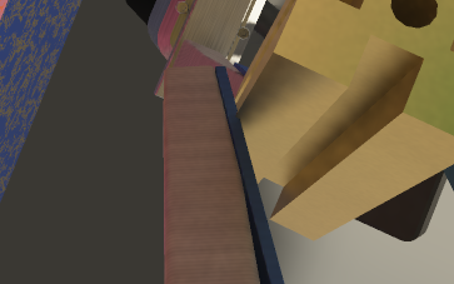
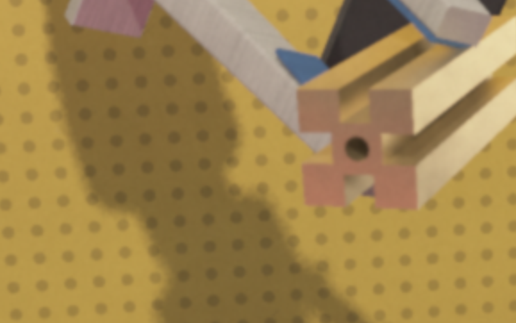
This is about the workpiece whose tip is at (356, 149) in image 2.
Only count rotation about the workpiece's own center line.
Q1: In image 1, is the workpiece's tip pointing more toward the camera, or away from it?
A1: away

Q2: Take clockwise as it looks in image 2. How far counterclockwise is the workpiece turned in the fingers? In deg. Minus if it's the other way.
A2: +29
